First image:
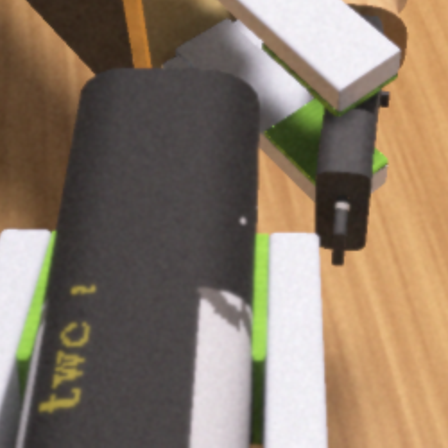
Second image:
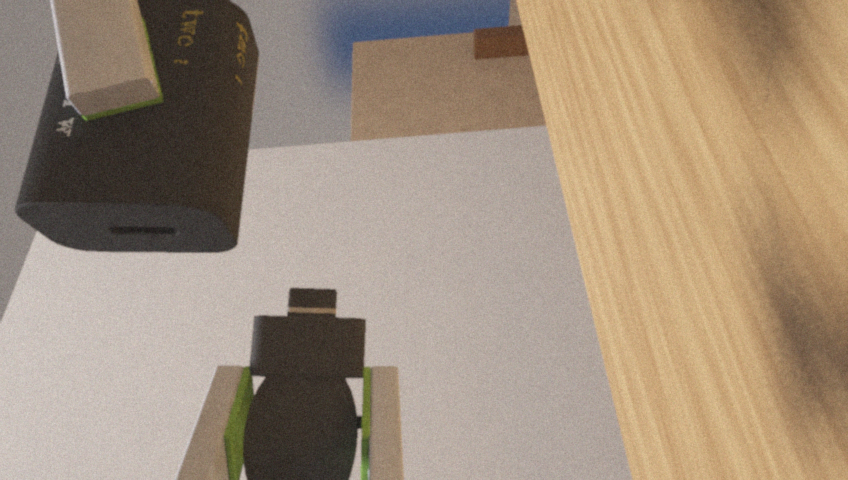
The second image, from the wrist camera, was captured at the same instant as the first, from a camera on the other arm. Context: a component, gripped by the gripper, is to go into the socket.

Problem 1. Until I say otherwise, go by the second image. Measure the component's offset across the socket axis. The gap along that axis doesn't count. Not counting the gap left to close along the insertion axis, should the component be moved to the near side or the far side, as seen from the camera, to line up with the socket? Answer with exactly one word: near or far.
near

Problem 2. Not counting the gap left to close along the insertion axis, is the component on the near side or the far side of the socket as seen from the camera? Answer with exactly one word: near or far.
far

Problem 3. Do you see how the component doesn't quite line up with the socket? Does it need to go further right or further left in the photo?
It needs to go further left.

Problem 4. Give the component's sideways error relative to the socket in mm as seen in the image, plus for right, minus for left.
+30.3 mm

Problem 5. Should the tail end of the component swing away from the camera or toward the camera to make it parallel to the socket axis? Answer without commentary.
toward

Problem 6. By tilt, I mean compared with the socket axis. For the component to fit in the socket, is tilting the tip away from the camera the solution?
Yes

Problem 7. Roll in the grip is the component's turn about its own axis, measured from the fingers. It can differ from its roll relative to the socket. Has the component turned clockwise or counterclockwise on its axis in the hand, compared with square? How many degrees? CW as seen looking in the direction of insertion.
0°

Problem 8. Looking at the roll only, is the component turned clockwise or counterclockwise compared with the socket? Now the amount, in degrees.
clockwise, 2°

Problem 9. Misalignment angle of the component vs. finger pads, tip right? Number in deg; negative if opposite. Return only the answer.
+1
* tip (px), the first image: x=338, y=250
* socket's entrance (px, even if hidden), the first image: x=174, y=160
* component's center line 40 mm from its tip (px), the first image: x=357, y=38
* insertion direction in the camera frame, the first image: [0.03, 0.73, -0.68]
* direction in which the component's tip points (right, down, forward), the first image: [-0.07, 0.74, -0.67]
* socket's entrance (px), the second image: x=144, y=231
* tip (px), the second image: x=313, y=289
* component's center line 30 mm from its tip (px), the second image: x=302, y=447
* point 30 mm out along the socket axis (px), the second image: x=109, y=419
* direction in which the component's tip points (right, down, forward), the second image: [0.01, -0.96, 0.29]
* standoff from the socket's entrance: 3.0 mm
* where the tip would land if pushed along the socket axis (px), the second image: x=314, y=274
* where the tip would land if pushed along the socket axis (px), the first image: x=338, y=269
